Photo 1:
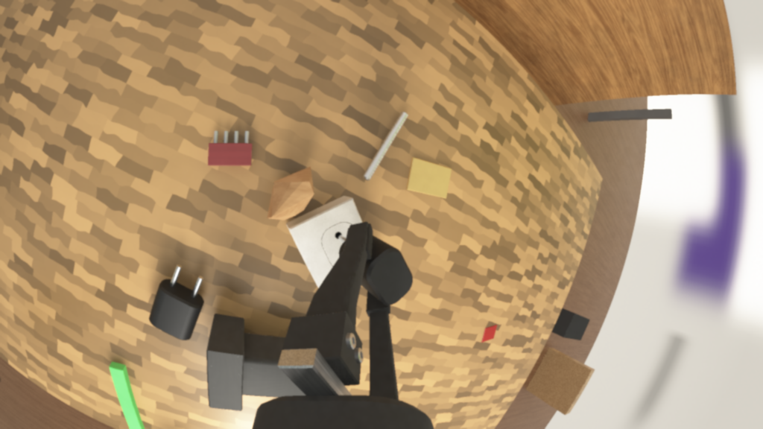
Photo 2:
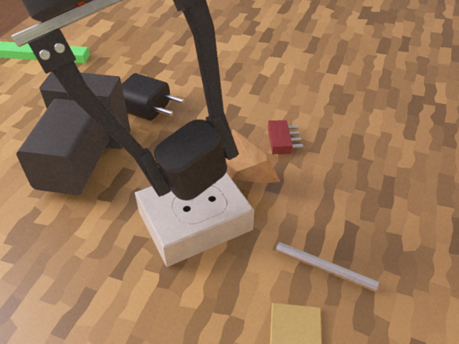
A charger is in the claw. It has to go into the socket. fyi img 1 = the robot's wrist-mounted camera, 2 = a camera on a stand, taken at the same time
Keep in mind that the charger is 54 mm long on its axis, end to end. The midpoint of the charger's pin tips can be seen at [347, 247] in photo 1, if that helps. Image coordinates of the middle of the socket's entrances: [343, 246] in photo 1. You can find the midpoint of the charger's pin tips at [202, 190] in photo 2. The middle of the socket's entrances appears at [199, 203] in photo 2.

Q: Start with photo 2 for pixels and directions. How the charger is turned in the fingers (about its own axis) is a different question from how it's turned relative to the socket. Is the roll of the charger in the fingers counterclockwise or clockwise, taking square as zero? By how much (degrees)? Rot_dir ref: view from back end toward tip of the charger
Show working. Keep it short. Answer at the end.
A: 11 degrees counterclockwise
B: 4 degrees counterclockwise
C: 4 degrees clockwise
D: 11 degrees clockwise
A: Across its tip, its midline runs from [188, 201] to [216, 180]
Square in the fingers, that would run from [187, 198] to [217, 182]
So it's rolled about 11° counterclockwise
So: A
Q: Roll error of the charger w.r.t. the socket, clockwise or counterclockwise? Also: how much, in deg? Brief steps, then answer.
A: Across its tip, its midline runs from [188, 201] to [216, 180]
Matched to the socket, that would run from [186, 198] to [217, 182]
So it's rolled about 11° counterclockwise
So: counterclockwise, 11 degrees
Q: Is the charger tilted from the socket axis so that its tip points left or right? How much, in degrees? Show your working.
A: Tip at [202, 190]
50 mm back along its center line: [188, 147]
If it were straight, that would be at [199, 133]
The difference has a component of 11.8 px left
At about 1.74 px/mm, that's 11.8 / 1.74 = 6.8 mm
Its back end leans asin(6.8 / 50) = 8° that way, so its tip points right
So: right, 8 degrees
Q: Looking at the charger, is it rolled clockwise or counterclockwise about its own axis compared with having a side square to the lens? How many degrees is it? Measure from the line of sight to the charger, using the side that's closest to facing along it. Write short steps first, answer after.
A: Across its tip, its midline runs from [188, 201] to [216, 180]
Square to the camera, that would run from [185, 196] to [219, 185]
So it's rolled about 22° counterclockwise
So: counterclockwise, 22 degrees
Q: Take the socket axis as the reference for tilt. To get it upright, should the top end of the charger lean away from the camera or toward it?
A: away
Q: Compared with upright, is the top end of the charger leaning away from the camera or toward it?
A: toward
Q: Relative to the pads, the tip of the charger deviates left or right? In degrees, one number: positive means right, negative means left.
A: 0
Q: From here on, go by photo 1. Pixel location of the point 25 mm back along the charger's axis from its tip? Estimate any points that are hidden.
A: [365, 260]
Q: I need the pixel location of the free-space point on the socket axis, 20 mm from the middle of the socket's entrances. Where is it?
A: [351, 253]
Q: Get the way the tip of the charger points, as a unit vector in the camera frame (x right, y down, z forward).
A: [-0.58, -0.26, 0.78]
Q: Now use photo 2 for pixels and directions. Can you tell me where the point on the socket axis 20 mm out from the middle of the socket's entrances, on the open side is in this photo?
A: [198, 184]
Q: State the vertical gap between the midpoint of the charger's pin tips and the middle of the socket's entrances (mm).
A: 12.4 mm
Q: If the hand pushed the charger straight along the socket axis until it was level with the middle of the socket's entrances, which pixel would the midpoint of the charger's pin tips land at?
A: [203, 202]
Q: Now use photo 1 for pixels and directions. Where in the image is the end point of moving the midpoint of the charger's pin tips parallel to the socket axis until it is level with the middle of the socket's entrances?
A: [342, 243]
